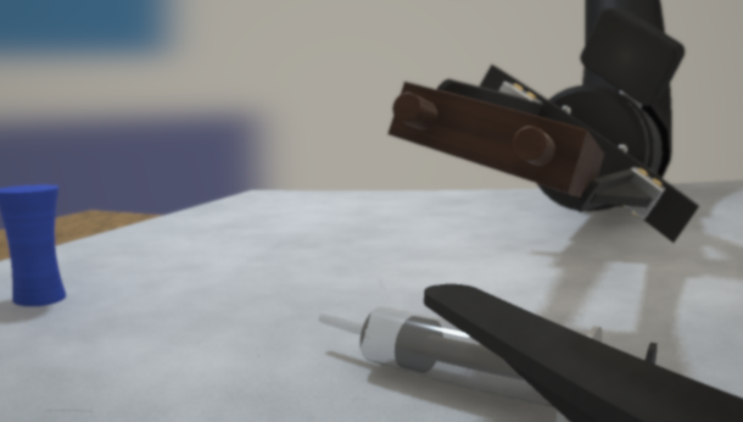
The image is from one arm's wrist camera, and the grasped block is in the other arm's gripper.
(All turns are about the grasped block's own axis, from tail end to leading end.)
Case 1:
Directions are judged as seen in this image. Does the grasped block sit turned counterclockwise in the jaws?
yes
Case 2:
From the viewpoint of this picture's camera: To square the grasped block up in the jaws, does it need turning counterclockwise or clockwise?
clockwise
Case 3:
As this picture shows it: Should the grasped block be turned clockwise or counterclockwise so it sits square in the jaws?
clockwise
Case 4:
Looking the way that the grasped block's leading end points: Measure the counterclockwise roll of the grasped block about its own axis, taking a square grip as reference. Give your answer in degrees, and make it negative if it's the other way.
-17.8
